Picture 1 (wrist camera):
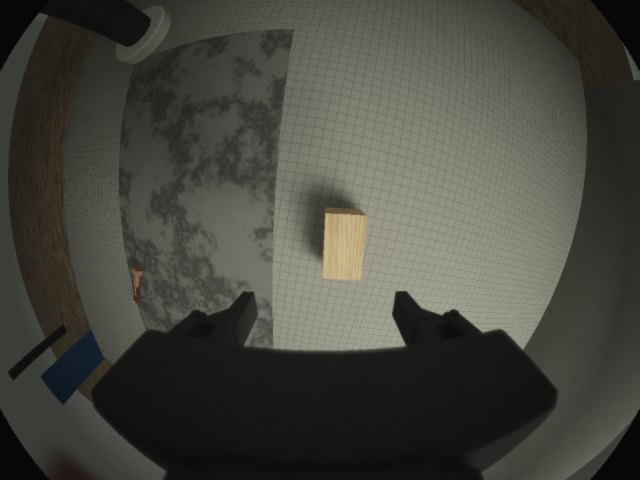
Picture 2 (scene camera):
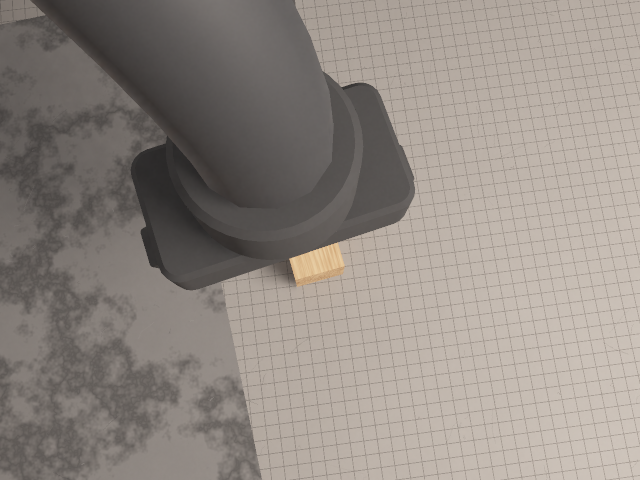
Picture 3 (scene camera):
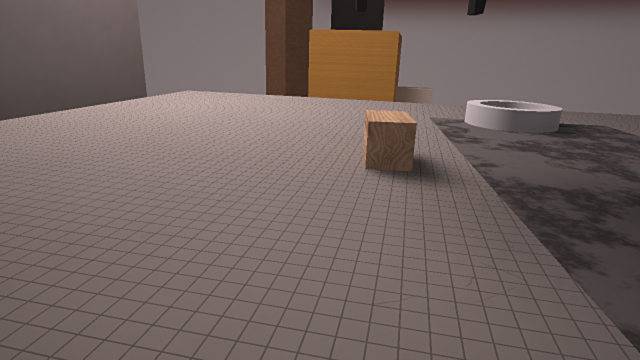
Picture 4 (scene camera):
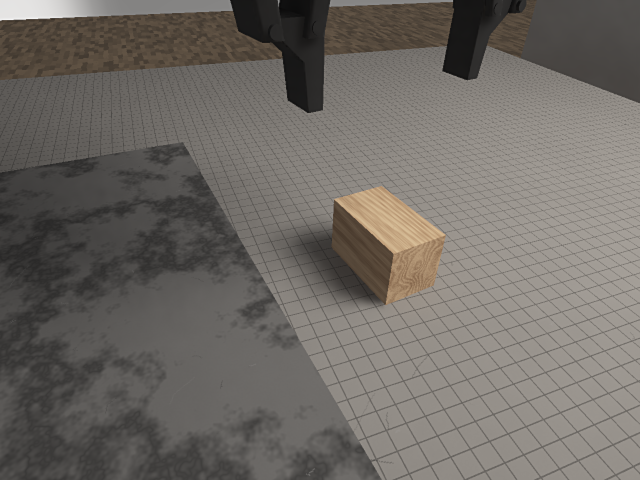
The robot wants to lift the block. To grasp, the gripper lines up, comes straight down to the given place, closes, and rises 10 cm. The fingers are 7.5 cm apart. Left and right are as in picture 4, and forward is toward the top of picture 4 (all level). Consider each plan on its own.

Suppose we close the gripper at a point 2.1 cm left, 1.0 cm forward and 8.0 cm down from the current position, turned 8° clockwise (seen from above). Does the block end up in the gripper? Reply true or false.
false

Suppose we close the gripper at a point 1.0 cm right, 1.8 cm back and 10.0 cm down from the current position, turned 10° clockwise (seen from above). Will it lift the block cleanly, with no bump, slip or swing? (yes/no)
yes

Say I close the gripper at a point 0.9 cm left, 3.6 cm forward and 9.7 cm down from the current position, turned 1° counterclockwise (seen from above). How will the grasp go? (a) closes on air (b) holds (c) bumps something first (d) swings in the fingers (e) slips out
b

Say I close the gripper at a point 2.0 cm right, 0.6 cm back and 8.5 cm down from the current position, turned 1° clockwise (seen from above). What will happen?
It's held firmly, and lifts cleanly.

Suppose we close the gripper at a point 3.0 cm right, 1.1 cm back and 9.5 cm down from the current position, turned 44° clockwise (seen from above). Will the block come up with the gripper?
No

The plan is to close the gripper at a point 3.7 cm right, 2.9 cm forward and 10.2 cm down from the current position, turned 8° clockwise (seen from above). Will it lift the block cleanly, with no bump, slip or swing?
No.

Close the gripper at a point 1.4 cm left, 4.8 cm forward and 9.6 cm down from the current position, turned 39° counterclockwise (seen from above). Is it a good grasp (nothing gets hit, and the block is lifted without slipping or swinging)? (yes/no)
no

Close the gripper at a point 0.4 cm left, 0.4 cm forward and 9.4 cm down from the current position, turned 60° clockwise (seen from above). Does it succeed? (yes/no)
no

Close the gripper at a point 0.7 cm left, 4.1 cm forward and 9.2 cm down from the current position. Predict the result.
It's held firmly, and lifts cleanly.
